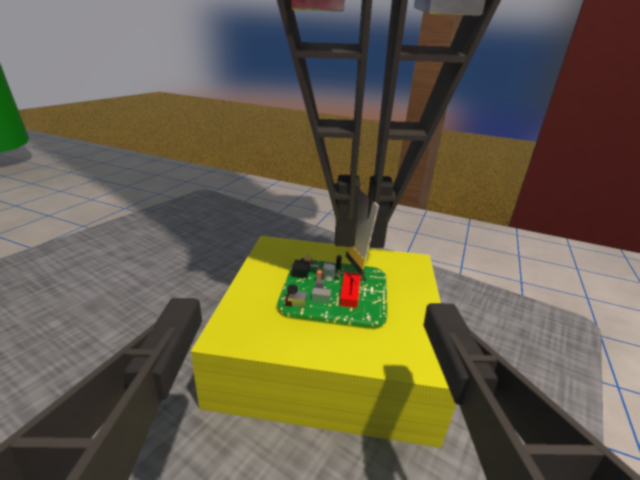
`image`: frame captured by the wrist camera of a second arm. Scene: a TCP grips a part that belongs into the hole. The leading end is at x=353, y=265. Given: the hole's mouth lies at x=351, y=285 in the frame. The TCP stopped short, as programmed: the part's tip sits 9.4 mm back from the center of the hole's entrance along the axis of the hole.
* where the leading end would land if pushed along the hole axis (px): x=351, y=280

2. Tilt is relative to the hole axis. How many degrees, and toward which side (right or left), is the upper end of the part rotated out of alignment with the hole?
5° to the right

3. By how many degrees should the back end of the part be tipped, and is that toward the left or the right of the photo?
5°, toward the left.
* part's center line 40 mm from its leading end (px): x=368, y=199

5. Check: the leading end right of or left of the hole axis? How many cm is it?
0.0 cm

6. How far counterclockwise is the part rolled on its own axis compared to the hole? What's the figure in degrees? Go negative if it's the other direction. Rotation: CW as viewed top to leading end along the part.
35

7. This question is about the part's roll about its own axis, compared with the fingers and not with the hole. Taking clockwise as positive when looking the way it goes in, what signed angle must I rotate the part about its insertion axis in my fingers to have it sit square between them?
29°

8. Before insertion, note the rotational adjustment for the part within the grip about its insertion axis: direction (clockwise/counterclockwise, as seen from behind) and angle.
Clockwise, 29°

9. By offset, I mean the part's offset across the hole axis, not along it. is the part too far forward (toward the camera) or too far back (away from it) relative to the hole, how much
too far back, 5 mm

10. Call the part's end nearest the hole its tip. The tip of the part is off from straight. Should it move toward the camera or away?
toward

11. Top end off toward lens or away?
toward
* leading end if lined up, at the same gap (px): x=352, y=270
